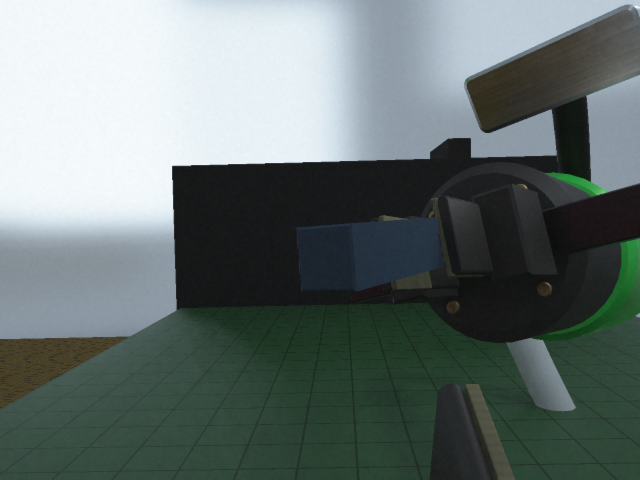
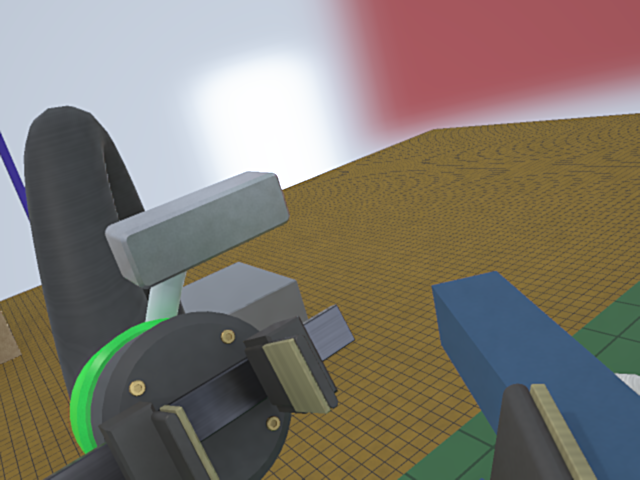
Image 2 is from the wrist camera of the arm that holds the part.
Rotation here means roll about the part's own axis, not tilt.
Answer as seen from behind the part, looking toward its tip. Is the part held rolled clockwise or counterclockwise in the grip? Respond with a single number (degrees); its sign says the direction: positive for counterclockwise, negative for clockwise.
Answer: 12
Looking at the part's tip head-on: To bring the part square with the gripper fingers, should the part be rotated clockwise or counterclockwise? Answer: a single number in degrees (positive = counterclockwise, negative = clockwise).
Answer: 12
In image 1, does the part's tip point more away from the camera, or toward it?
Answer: Toward
